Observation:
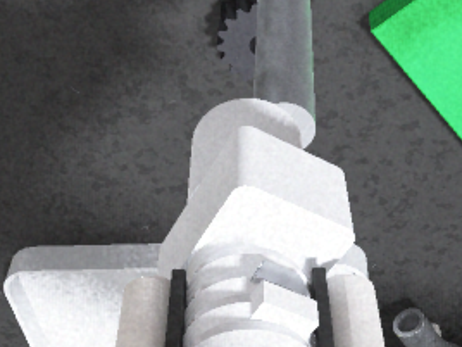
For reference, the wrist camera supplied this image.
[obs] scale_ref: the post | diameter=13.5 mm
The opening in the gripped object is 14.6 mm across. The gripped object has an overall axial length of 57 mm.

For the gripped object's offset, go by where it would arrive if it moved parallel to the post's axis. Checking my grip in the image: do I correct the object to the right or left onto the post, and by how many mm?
Right, 7 mm
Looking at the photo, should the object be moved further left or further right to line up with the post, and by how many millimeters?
Further right, 7 mm
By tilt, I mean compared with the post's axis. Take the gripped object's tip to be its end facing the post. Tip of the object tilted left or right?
Left
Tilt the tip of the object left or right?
Right
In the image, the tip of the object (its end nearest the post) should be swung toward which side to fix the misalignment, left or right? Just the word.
right
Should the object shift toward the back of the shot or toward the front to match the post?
Toward the back
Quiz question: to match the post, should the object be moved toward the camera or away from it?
Away from it
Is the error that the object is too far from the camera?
No
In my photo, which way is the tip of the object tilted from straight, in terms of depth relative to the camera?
Away from the camera
